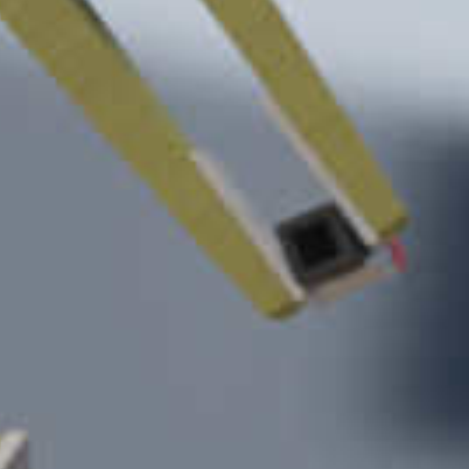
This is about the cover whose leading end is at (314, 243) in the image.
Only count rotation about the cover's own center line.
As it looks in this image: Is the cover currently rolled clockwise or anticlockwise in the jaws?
clockwise
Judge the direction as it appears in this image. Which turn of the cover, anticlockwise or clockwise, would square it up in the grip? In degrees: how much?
14.5° anticlockwise
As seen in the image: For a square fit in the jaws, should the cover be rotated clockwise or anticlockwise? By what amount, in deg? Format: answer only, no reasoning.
14.5° anticlockwise
